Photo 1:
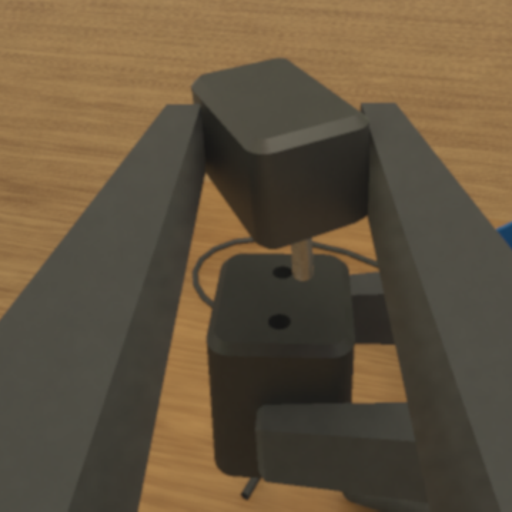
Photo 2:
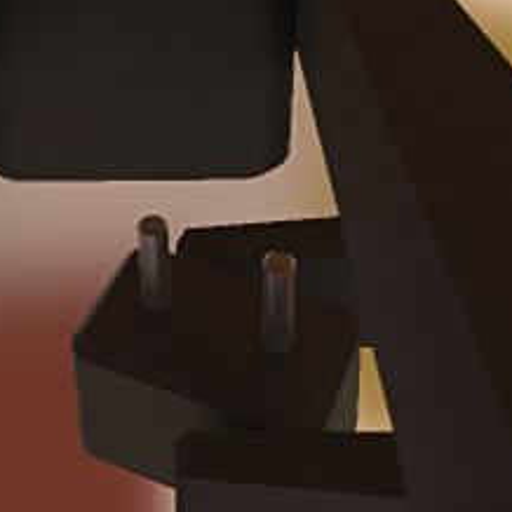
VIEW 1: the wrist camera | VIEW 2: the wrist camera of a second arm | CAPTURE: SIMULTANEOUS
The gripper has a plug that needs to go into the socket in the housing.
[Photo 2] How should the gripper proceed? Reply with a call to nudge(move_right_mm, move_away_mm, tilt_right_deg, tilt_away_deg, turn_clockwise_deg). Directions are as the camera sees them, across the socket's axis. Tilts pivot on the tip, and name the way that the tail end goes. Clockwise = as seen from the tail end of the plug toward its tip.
nudge(-10.7, 0.9, -2, -3, 27)

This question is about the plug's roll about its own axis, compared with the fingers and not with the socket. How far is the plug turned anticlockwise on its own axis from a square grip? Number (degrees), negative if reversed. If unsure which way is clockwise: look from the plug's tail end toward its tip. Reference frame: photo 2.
24
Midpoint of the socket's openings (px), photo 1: (281, 295)
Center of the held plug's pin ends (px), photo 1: (284, 251)
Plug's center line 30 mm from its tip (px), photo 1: (275, 131)
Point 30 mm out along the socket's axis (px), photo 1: (280, 190)
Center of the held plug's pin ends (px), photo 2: (214, 241)
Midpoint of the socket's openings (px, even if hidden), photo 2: (137, 108)
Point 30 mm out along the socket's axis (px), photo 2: (138, 288)
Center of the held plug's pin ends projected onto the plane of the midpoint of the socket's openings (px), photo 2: (217, 113)
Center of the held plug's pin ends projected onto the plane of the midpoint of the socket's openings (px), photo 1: (285, 325)
